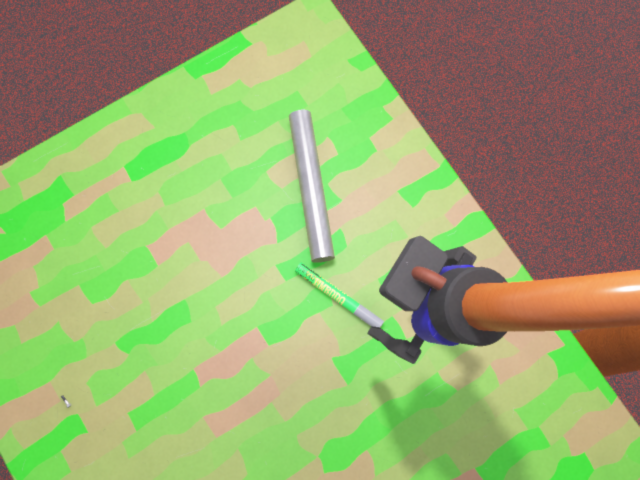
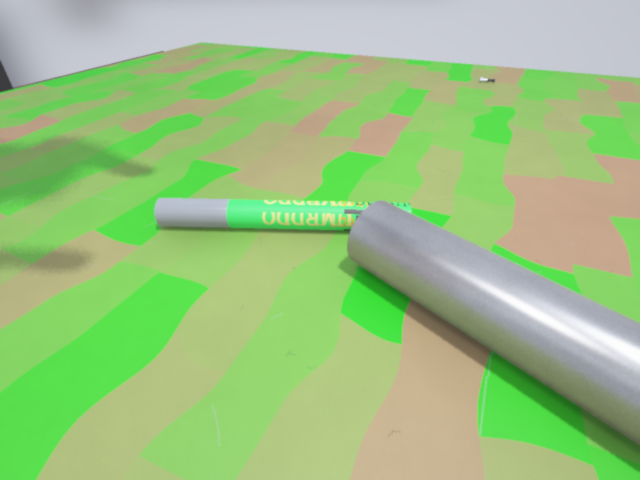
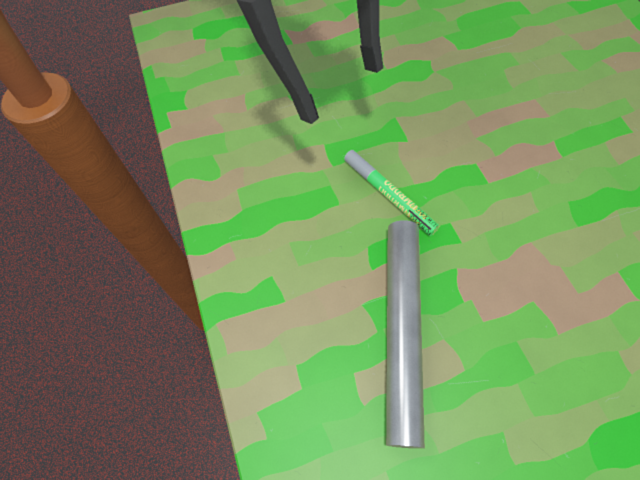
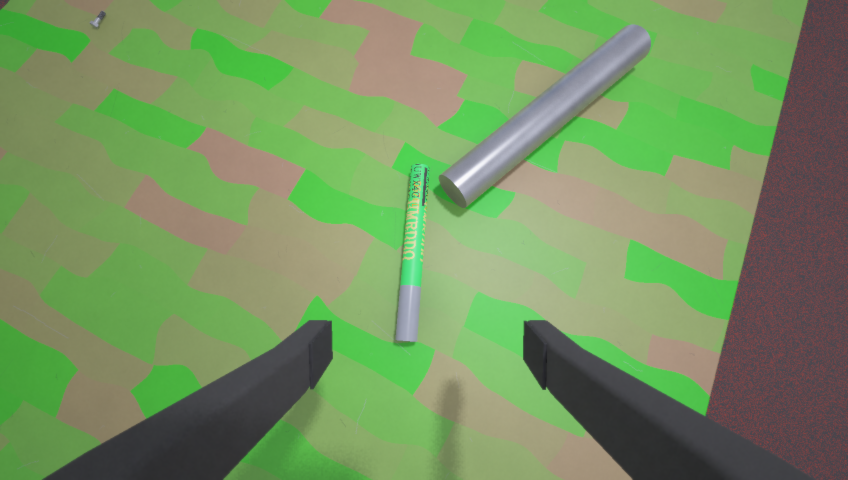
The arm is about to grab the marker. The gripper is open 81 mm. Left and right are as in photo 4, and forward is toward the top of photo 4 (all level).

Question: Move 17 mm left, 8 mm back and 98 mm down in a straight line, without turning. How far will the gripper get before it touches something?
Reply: All the way
